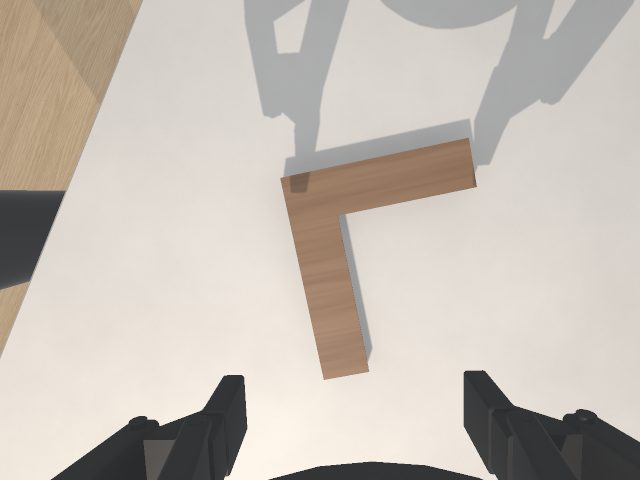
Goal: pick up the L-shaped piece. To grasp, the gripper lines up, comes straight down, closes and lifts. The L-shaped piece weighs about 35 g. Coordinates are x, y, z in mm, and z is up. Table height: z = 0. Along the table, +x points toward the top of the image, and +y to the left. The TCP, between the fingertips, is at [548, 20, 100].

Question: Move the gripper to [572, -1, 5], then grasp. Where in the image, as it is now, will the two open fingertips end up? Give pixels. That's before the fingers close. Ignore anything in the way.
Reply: [320, 275] and [450, 271]

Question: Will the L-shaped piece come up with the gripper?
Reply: No.
